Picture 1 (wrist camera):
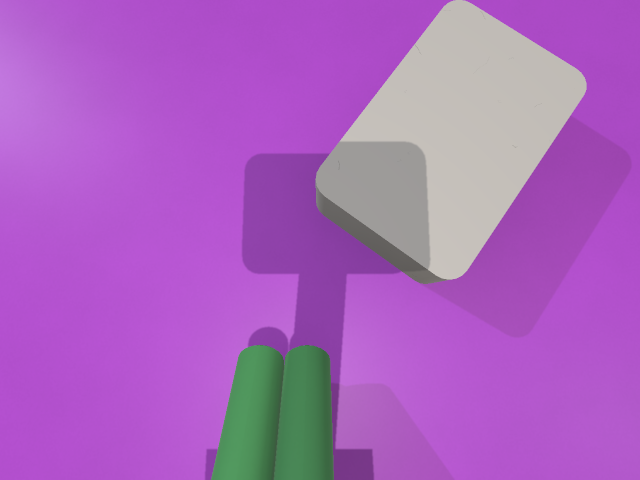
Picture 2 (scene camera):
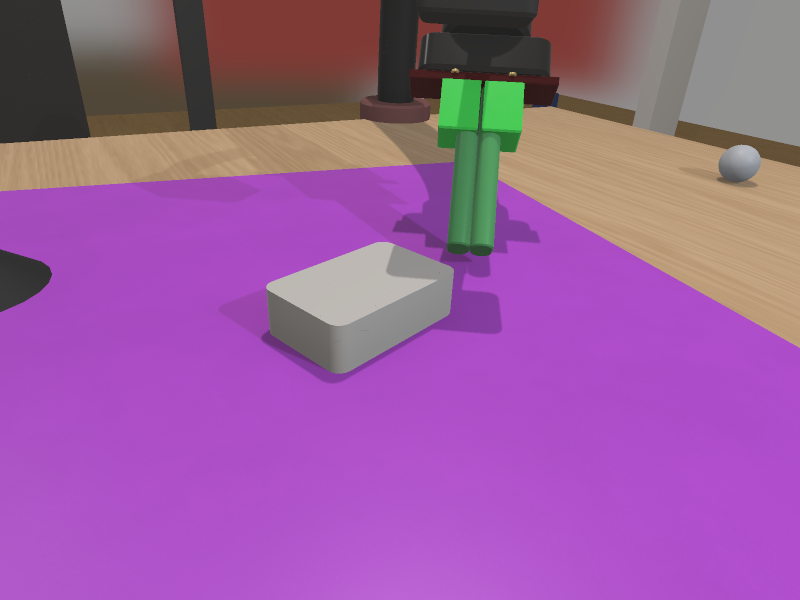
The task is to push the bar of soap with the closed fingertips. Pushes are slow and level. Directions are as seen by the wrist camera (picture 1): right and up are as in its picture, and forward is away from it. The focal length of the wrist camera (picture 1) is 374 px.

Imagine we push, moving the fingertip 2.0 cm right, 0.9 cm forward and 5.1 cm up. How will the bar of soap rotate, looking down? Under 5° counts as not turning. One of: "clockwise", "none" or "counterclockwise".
clockwise

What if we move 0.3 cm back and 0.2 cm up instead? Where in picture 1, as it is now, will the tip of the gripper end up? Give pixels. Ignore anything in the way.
(284, 362)

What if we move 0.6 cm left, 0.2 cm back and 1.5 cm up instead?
(262, 316)
